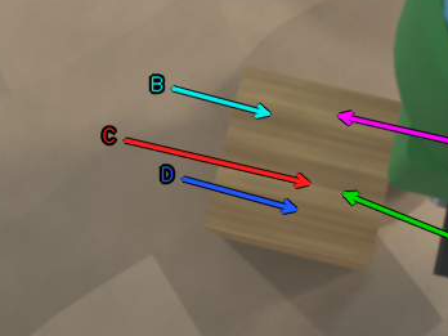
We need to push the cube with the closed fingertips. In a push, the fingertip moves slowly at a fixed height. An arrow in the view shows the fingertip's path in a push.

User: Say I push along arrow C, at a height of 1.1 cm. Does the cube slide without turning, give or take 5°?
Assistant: Yes.
